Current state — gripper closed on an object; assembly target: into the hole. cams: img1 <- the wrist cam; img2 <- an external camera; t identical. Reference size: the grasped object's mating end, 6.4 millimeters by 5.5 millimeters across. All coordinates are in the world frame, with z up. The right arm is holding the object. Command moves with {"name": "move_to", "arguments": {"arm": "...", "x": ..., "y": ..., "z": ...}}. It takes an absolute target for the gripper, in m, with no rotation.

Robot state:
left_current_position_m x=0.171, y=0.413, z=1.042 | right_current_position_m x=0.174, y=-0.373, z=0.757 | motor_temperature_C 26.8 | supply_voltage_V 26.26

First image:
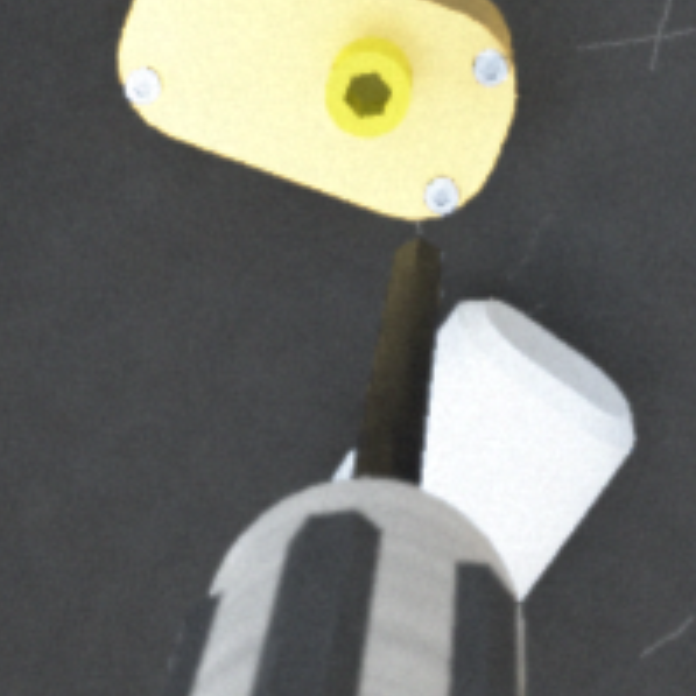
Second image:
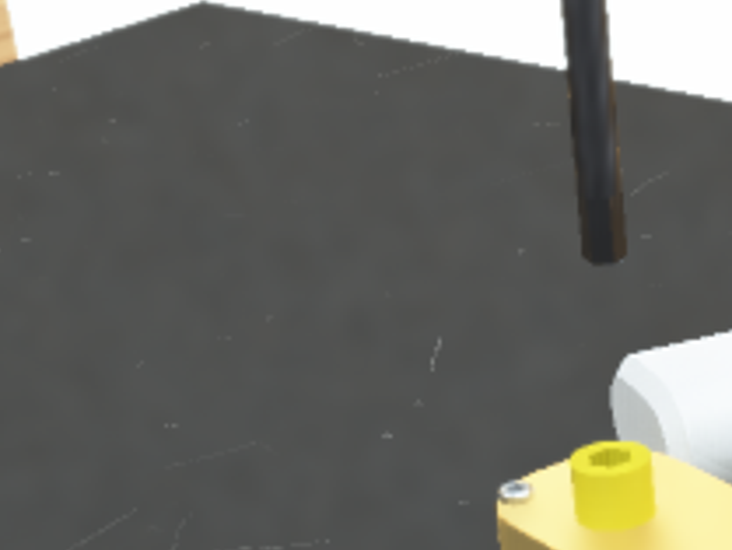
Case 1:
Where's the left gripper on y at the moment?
0.413
